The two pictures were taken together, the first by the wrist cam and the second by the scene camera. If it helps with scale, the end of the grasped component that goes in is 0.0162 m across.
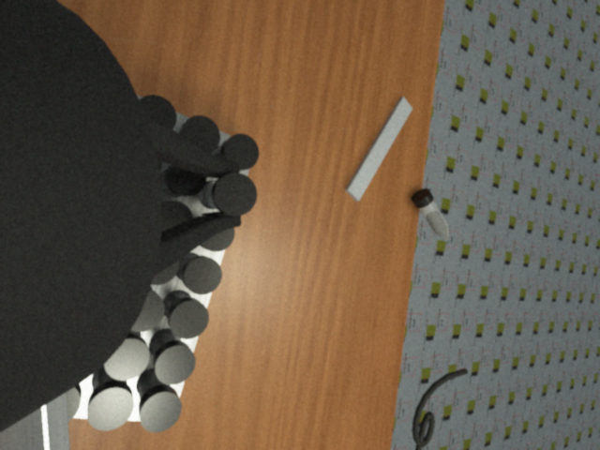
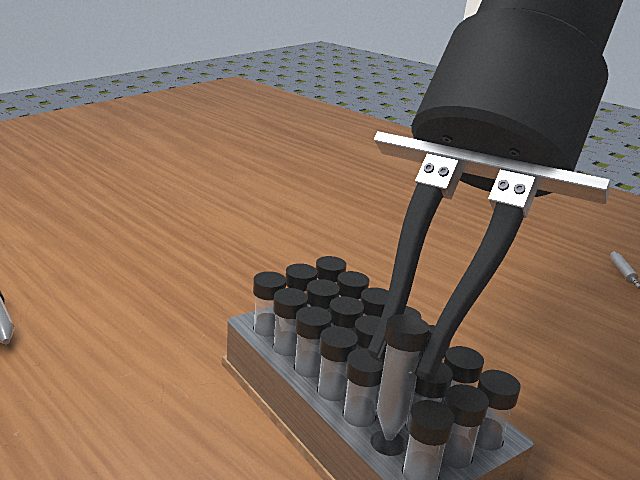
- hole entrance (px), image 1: (212, 194)
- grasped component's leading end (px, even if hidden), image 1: (212, 195)
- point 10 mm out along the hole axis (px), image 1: (216, 194)
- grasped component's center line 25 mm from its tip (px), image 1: (220, 194)
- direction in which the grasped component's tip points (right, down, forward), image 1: [-0.38, -0.06, 0.92]
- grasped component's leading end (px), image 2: (389, 438)
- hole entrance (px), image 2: (388, 442)
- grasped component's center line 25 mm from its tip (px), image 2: (396, 394)
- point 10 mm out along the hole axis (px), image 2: (391, 426)
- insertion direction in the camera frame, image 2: [-0.08, 0.90, 0.43]
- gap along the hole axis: 2.6 mm
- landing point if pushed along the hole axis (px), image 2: (388, 442)
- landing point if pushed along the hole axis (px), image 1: (211, 195)
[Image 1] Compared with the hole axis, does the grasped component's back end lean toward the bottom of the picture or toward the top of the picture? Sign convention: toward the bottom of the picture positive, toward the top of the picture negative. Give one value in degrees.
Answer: 1
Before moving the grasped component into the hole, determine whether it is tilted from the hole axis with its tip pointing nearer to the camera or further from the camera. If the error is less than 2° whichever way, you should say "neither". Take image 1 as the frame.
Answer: further
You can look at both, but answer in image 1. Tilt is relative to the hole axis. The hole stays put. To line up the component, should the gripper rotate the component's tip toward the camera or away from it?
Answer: Rotate the tip 6° toward the camera.
